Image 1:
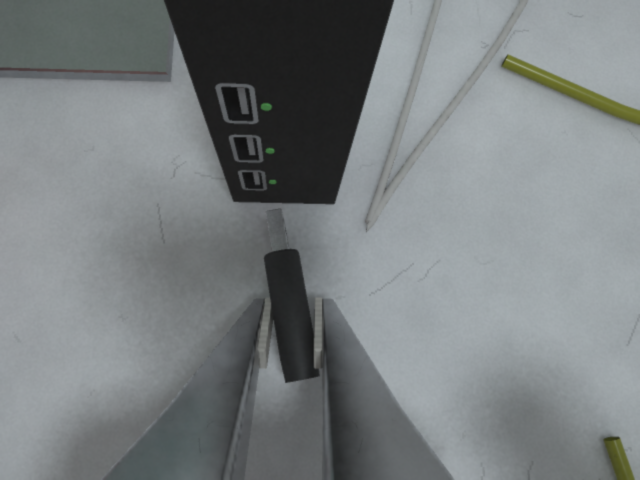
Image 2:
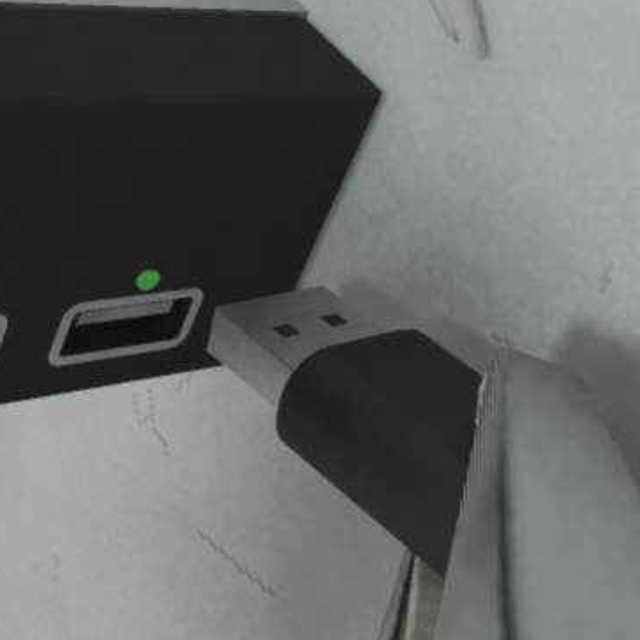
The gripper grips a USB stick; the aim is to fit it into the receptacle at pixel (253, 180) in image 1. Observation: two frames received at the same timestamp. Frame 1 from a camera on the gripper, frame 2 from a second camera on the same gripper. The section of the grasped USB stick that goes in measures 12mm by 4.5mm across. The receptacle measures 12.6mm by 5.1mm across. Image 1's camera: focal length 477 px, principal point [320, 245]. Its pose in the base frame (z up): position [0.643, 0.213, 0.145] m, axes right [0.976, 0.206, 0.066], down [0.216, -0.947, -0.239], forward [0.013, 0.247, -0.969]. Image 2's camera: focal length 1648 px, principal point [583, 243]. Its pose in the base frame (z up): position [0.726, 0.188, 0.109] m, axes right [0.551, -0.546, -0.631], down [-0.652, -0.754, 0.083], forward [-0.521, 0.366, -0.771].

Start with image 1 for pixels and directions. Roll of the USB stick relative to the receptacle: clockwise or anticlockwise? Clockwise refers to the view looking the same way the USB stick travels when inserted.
anticlockwise

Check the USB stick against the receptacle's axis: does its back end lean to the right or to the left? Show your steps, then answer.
Tip at [275, 215]
30 mm back along its center line: [293, 320]
If it were straight, that would be at [272, 322]
The difference has a component of 20.3 px to the right
At about 3.71 px/mm, that's 20.3 / 3.71 = 5.5 mm
Its back end leans asin(5.5 / 30) = 11° that way, so its tip points to the left
Final answer: right

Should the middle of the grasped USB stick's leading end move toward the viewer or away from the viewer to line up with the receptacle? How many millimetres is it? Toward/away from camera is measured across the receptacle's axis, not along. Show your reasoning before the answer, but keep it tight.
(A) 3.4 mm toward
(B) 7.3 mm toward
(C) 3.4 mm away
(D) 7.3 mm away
Image 1: tip at [275, 215], receptacle at [253, 180]
Image 2: tip at [265, 316], receptacle at [127, 325]
Let g be the gap along the axis, d the offset away from image 1's camera, and s the offset to the right in image 1
s ≈ 6.4 mm
In image 1 it looks 9.6 mm out along the axis: 0.93 g + 0.36 d - 0.01 s = 9.6
In image 2 it looks 9.6 mm across the axis (right is positive): 0.66 d + 0.75 s = 9.6
Solving: g = 7.6 mm, d = 7.3 mm
Final answer: B

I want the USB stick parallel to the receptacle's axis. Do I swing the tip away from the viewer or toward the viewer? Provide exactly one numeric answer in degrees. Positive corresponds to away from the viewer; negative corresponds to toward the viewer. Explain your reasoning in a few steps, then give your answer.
If it were straight, the USB stick would be seen about 73° from end-on
It's seen about 72° from end-on
Its back end leans 73 - 72 = 1° toward the viewer, so its tip points away from the viewer
Final answer: -1
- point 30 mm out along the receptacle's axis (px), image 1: [248, 290]
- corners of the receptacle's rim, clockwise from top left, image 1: [241, 171], [261, 172], [263, 189], [245, 188]
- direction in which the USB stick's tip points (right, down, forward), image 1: [-0.18, -0.95, 0.24]
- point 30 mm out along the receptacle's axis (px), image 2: [323, 562]
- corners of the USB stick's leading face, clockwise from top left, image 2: [214, 305], [323, 283], [313, 326], [205, 350]
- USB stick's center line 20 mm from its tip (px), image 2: [413, 432]
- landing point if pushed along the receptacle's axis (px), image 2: [219, 264]
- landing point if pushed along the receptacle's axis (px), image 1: [275, 190]

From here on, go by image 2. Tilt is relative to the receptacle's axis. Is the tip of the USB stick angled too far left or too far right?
Too far left

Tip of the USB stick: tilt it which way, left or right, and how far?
7° to the right
